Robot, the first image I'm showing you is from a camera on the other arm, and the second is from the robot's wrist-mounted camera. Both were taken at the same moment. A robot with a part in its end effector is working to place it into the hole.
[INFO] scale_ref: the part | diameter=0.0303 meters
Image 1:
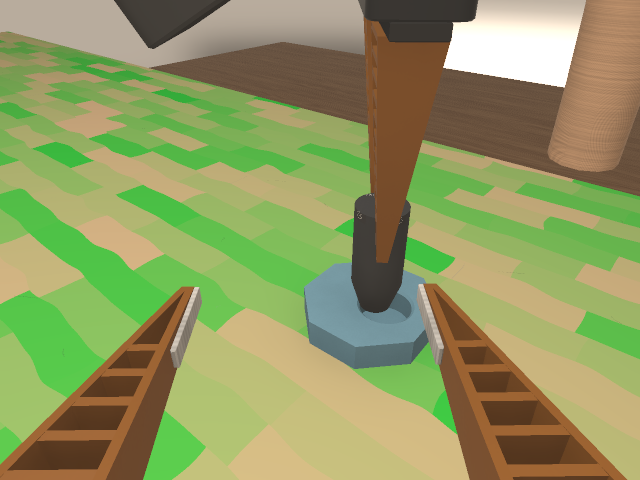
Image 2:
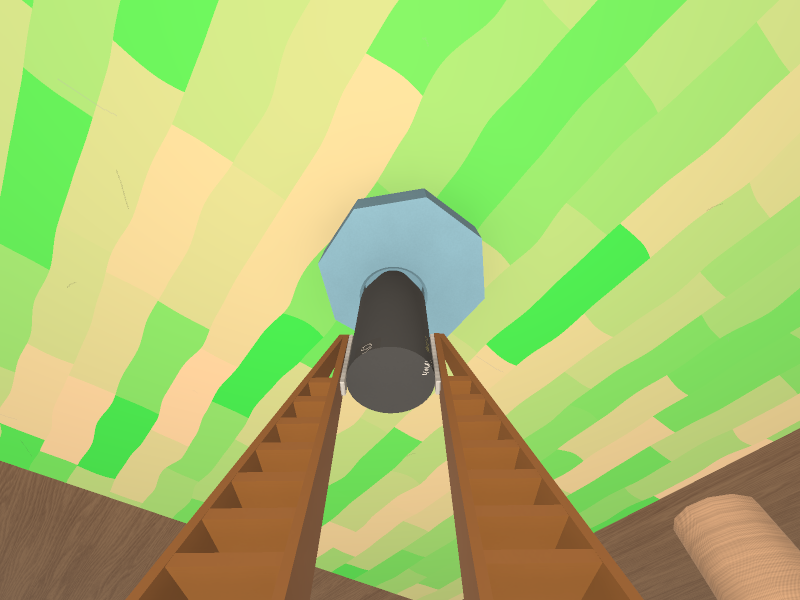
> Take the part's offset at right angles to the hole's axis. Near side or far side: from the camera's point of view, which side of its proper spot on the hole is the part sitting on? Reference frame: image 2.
Near side
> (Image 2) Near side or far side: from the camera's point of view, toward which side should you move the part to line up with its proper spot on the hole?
Far side
